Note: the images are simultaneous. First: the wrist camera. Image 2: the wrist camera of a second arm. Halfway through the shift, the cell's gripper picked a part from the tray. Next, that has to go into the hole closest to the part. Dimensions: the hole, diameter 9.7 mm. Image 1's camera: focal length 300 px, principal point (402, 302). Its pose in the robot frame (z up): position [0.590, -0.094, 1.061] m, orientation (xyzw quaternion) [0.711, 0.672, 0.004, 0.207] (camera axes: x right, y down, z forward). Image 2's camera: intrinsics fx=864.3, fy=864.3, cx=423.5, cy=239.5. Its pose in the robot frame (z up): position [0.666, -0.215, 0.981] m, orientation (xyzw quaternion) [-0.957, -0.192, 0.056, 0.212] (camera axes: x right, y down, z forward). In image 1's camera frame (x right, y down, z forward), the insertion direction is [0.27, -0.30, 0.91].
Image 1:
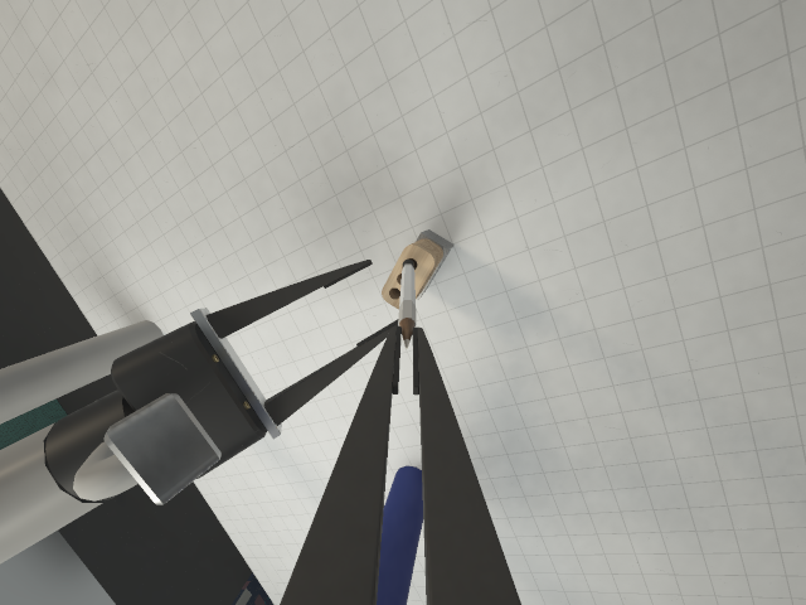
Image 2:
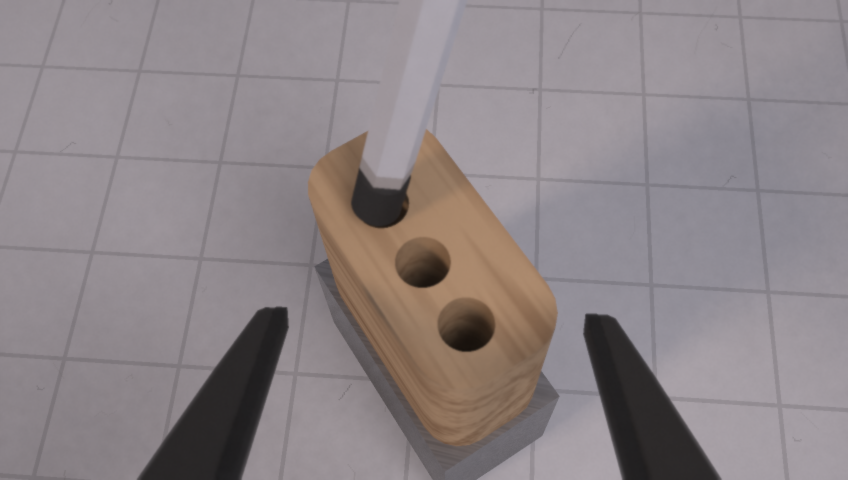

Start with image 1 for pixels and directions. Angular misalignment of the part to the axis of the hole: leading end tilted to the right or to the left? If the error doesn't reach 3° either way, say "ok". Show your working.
Leading end at (408, 264)
50 mm back along its center line: (407, 290)
If it were straight, that would be at (387, 279)
The difference has a component of 19.8 px to the right
At about 1.6 px/mm, that's 19.8 / 1.6 = 12.4 mm
Its back end leans asin(12.4 / 50) = 14° that way, so its leading end points to the left
Answer: left
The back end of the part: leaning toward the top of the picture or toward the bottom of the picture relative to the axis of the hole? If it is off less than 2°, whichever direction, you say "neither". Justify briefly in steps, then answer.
Leading end at (408, 264)
50 mm back along its center line: (407, 290)
If it were straight, that would be at (387, 279)
The difference has a component of 10.6 px toward the bottom of the picture
At about 1.61 px/mm, that's 10.6 / 1.61 = 6.6 mm
Its back end leans asin(6.6 / 50) = 8° that way, so its leading end points toward the top of the picture
Answer: down
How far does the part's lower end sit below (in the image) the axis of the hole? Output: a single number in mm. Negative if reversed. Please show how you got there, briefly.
Leading end at (408, 264), hole at (411, 264)
Gap along the axis ≈ 1.1 mm
Pushed straight in, it lands at (408, 264)
Its miss has a component of 0.4 px toward the top of the picture
Scale that way ≈ 1.31 px/mm
Offset = 0.4 / 1.31 = 0.3 mm
Answer: -0.3
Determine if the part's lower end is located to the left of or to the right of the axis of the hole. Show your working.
Leading end at (408, 264), hole at (411, 264)
Gap along the axis ≈ 1.1 mm
Pushed straight in, it lands at (408, 264)
Its miss has a component of 2.3 px to the left
Scale that way ≈ 1.29 px/mm
Offset = 2.3 / 1.29 = 1.8 mm
Answer: left
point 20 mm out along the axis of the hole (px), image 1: (404, 270)
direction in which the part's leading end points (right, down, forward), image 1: [0.02, -0.43, 0.90]
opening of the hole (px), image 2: (382, 204)
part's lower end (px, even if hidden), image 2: (375, 208)
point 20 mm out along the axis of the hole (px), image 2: (373, 145)
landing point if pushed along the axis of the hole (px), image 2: (375, 211)
